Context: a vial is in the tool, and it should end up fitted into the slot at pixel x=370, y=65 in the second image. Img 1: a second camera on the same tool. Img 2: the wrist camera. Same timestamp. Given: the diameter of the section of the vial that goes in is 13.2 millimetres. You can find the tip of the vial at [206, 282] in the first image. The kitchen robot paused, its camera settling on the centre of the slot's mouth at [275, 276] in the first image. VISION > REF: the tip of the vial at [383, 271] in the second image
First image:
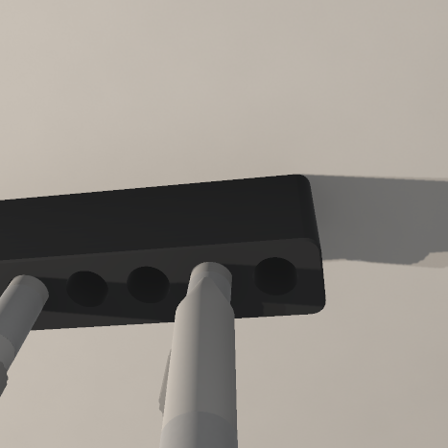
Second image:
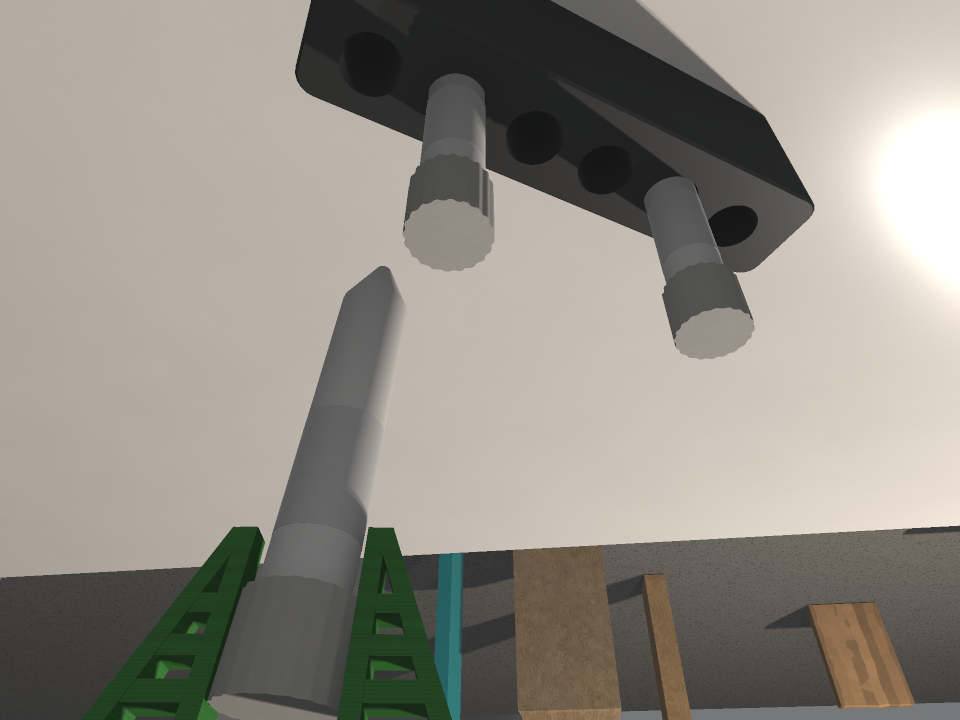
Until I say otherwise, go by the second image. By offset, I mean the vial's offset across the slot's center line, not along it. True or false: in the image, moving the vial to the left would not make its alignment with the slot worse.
True
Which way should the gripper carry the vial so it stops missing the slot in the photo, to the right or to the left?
It should carry it to the left.
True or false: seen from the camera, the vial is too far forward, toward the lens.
False
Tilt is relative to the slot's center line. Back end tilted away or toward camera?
toward
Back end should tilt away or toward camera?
away
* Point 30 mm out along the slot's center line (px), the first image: [277, 347]
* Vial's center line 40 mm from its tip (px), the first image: [199, 429]
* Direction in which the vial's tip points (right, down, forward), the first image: [0.01, -0.34, 0.94]
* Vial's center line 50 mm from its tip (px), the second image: [335, 468]
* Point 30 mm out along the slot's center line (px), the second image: [351, 140]
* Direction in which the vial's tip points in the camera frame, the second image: [0.04, -0.74, 0.68]
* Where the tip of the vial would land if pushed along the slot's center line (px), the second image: [398, 179]
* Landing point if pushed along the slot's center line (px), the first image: [217, 210]
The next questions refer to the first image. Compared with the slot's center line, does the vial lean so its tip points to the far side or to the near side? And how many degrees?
Near side, 1 degree
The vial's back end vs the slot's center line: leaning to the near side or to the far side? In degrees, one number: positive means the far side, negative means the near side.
1
